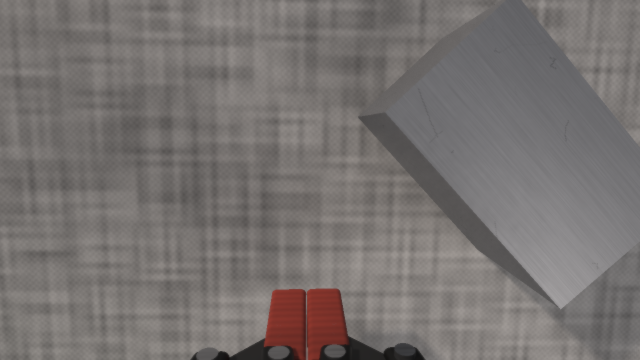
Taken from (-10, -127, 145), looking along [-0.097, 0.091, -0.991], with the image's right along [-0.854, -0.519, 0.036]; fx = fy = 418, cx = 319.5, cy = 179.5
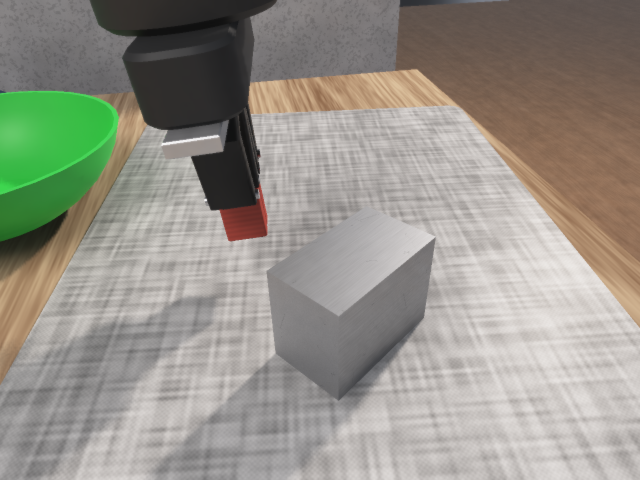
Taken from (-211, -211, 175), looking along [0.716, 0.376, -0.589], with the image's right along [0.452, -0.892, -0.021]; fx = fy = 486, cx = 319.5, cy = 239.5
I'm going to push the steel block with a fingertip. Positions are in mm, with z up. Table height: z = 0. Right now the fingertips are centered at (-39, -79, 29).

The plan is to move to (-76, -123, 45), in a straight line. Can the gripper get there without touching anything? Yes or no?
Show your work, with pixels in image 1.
Path of the gripper's tip: (306, 320) to (521, 276)
Height above the table: 29 mm to 45 mm
After 43 mm, a finger hits the steel block at (524, 267).
Answer: No

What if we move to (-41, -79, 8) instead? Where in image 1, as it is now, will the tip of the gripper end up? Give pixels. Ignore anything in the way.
(309, 294)

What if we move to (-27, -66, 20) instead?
(251, 323)

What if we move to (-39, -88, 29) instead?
(322, 294)

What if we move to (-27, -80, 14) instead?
(274, 279)

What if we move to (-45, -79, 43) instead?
(323, 355)

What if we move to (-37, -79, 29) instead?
(300, 316)
